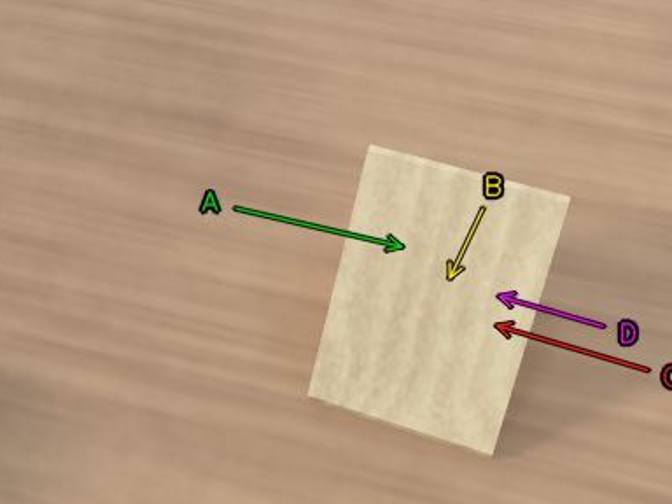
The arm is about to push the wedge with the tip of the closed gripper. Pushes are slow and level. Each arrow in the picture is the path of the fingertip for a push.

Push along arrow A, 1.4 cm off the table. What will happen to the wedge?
It slides, and turns clockwise by about 20° (seen from above).

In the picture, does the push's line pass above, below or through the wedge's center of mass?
Above it

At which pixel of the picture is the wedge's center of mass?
[438, 293]

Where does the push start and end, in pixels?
From [235, 208] to [401, 246]
